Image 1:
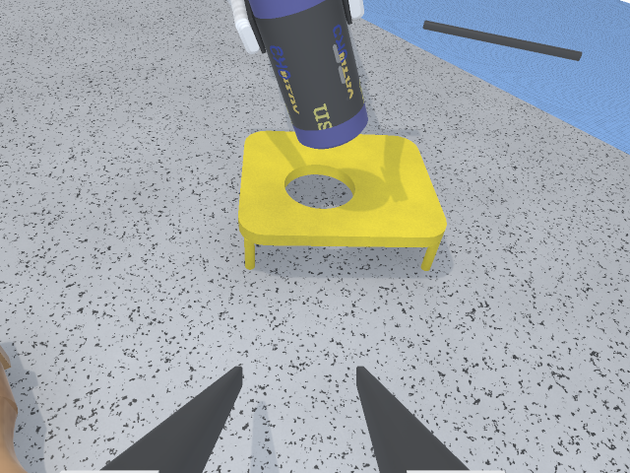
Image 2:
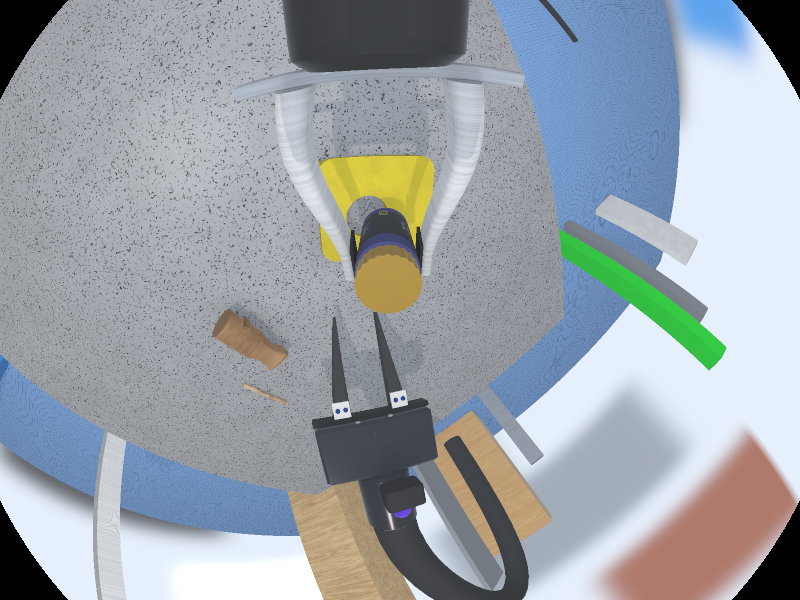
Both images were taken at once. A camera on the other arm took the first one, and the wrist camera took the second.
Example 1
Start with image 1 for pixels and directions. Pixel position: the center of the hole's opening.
(319, 185)

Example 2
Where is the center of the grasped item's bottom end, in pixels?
(333, 130)

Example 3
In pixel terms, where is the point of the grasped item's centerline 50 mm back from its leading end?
(302, 23)

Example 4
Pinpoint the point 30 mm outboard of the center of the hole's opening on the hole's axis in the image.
(325, 135)

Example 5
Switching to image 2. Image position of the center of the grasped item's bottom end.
(385, 229)

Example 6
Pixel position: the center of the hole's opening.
(367, 216)

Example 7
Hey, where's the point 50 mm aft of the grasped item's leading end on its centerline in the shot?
(386, 255)

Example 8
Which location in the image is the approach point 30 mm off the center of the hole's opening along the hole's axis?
(379, 228)

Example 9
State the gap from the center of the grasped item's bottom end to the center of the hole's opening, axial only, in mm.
33.2 mm

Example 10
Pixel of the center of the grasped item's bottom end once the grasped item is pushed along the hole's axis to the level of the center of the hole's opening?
(371, 216)

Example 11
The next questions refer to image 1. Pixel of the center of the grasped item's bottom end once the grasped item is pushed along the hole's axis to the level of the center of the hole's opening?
(326, 185)

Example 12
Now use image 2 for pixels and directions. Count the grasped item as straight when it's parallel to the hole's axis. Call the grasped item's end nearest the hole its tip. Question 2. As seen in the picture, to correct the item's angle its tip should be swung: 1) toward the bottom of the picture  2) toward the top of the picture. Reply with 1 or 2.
2

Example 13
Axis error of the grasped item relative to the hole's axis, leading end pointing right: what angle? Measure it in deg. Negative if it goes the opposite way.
20

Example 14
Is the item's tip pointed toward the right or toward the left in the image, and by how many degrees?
Toward the right, 20°
